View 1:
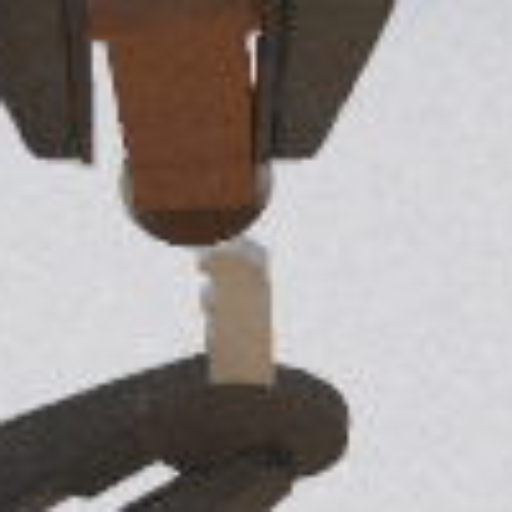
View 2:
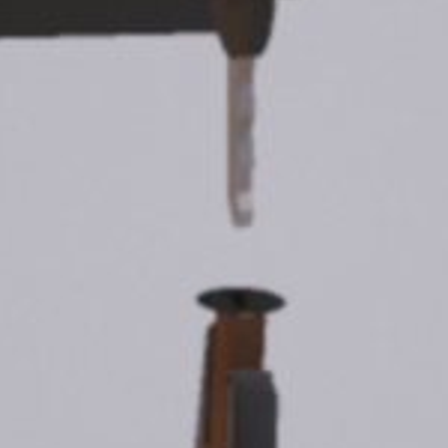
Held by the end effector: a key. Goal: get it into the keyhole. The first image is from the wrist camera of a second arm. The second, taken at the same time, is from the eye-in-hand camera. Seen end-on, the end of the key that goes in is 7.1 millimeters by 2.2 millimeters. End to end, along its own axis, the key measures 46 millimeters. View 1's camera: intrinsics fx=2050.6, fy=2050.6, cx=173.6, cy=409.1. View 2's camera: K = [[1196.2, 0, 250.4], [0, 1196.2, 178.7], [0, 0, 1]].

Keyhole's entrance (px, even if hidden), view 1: x=196, y=179
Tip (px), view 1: x=227, y=241
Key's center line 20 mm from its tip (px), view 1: x=236, y=352
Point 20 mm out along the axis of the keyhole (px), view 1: x=210, y=293
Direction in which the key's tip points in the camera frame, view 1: [-0.07, -0.47, -0.88]
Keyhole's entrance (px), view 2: x=241, y=300
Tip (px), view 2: x=241, y=225
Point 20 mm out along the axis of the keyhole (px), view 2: x=246, y=164
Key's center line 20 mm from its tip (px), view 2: x=241, y=87
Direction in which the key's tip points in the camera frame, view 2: [0.00, 0.97, 0.24]
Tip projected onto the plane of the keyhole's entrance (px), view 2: x=238, y=296
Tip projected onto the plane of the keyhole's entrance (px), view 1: x=220, y=177
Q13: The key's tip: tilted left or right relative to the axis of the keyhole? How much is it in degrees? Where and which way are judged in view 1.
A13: 1° right
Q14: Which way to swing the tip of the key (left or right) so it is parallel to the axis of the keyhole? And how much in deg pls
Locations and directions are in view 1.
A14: 1° left
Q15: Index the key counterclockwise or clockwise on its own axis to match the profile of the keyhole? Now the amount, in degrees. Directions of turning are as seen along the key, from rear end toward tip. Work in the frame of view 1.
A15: 4° clockwise
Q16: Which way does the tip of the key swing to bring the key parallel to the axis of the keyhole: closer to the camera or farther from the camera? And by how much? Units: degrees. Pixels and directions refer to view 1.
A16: 3° closer
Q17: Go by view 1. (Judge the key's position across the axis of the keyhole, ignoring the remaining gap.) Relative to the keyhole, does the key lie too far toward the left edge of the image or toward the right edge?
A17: It lies too far toward the right edge.
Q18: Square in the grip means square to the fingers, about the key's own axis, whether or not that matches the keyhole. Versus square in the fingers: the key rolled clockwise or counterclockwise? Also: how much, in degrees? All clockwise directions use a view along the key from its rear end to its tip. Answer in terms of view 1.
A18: 16° counterclockwise
